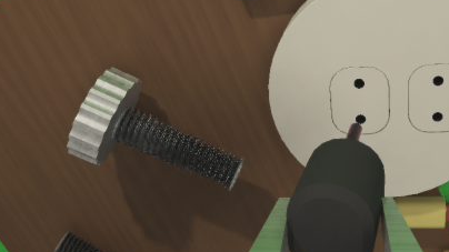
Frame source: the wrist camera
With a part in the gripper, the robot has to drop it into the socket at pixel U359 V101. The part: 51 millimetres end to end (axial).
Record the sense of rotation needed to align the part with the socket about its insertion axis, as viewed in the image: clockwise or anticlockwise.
anticlockwise
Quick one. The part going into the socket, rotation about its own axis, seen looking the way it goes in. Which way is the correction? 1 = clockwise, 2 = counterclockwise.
2
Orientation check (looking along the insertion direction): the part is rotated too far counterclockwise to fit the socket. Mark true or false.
False
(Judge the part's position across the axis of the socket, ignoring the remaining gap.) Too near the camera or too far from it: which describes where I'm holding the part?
Too near the camera.
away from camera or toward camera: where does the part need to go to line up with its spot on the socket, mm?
away from camera, 15 mm
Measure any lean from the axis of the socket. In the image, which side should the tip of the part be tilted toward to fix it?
Left
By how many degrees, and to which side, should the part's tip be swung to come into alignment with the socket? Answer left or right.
8 degrees, left
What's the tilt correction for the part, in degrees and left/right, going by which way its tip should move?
8° left
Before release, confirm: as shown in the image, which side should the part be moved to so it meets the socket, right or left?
Right
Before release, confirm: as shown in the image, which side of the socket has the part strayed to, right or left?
Left
